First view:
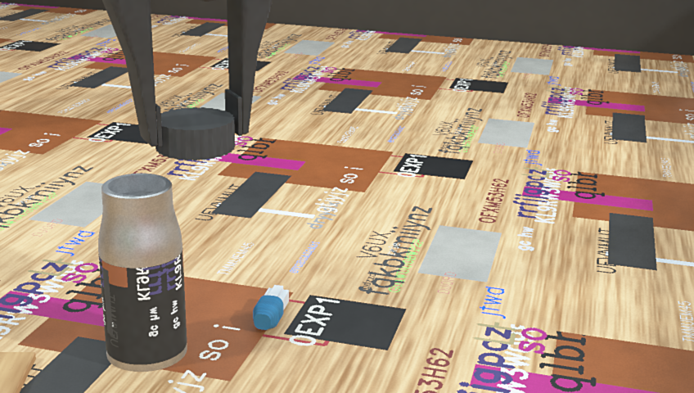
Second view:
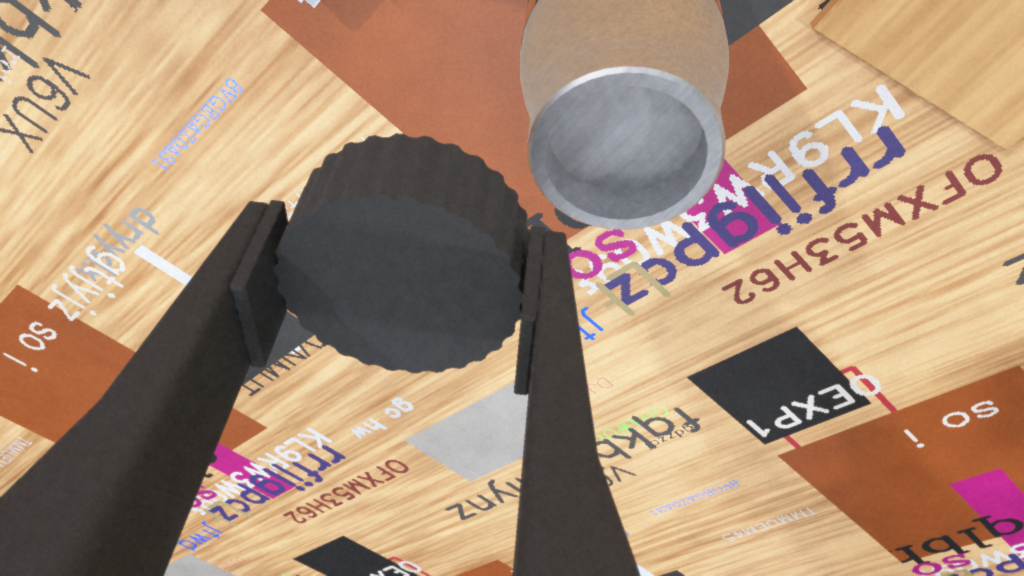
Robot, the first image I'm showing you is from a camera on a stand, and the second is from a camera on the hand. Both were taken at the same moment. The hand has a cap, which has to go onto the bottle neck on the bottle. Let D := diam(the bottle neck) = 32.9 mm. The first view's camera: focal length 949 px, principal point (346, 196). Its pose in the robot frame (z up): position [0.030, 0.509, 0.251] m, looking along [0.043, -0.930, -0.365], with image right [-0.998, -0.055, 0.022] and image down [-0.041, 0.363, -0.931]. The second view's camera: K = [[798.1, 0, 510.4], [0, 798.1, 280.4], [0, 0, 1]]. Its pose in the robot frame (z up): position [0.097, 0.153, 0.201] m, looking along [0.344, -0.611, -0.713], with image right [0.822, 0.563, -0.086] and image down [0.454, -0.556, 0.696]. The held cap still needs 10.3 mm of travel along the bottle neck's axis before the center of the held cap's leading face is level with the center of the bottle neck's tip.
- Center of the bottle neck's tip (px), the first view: (136, 184)
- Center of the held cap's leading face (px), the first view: (195, 147)
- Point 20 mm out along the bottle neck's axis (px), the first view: (134, 144)
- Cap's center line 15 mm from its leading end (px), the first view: (194, 118)
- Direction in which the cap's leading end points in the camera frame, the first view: [-0.02, 0.93, 0.36]
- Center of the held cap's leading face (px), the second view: (415, 230)
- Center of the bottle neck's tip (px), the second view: (624, 157)
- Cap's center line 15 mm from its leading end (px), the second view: (399, 293)
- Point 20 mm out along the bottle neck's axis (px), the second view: (626, 235)
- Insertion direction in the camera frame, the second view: [0.09, -0.70, 0.71]
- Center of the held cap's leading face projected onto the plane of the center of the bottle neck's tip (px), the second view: (425, 193)
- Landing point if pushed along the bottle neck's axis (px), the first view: (196, 167)

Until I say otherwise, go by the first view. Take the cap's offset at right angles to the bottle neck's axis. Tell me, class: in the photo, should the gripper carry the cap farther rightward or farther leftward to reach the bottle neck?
It should carry it farther leftward.

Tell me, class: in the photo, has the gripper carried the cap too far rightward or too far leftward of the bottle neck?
It has carried it too far rightward.

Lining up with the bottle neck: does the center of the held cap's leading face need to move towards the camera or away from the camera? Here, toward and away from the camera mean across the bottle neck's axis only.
Towards
